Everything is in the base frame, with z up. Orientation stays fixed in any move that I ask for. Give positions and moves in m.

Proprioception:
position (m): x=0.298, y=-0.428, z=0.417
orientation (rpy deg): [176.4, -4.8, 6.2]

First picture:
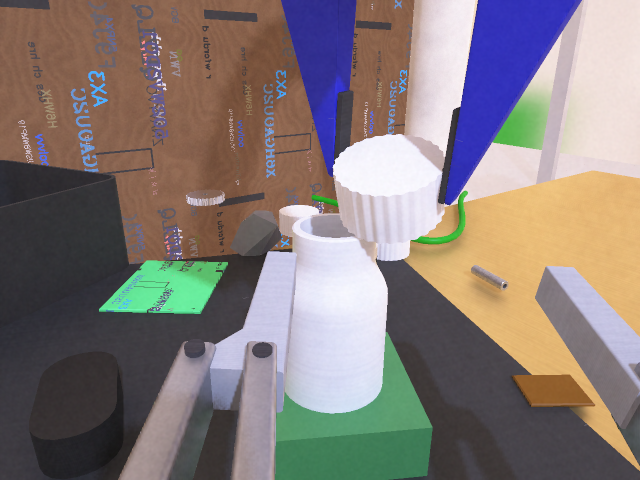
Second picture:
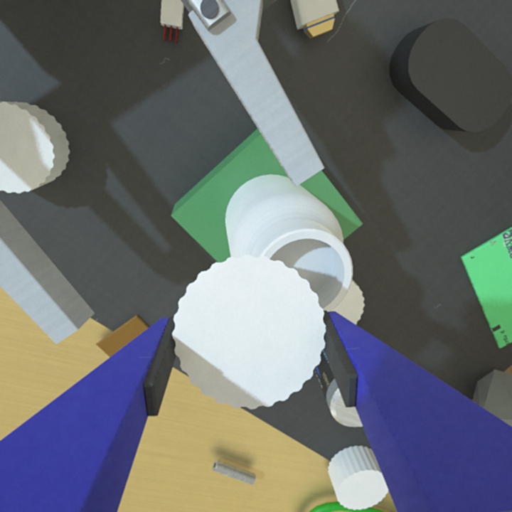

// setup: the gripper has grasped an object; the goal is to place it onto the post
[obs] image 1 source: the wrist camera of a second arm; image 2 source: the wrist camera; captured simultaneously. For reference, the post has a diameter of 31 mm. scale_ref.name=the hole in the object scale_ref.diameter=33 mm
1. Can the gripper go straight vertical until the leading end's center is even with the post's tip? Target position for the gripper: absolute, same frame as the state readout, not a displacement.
x=0.298, y=-0.428, z=0.410

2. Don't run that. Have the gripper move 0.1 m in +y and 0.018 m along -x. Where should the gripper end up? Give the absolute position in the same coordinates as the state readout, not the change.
x=0.280, y=-0.328, z=0.417
